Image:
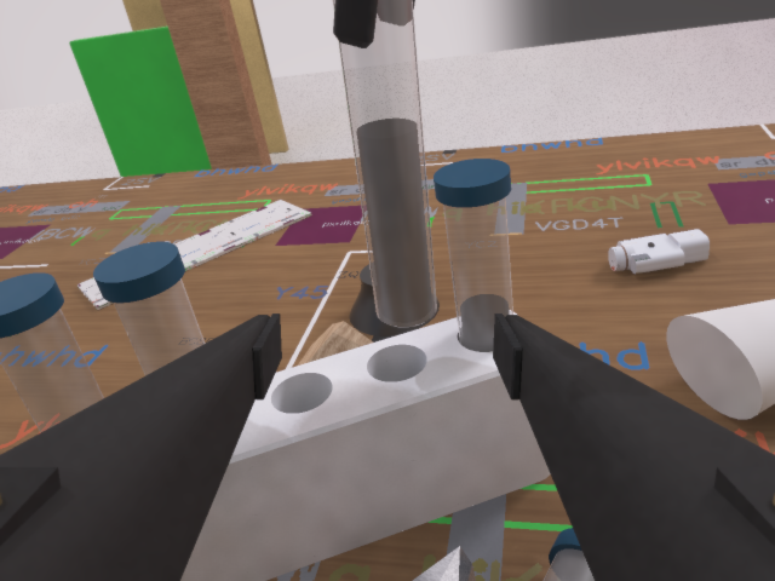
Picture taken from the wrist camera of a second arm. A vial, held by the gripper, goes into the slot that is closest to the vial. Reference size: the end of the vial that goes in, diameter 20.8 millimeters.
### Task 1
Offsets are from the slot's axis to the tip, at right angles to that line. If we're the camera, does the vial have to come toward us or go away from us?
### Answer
away from us
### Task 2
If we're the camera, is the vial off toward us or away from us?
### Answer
toward us
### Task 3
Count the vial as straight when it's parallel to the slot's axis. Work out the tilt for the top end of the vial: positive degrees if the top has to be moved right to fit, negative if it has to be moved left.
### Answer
-3°
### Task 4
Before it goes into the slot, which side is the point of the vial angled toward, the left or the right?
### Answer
It's angled toward the left.
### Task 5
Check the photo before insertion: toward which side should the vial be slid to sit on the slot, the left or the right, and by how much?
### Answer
The left, 7 mm
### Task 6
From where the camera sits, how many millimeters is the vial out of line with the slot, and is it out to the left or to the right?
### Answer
7 mm, to the right
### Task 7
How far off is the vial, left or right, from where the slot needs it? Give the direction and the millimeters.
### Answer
7 mm right
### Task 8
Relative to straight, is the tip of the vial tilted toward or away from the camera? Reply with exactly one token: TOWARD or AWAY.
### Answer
AWAY
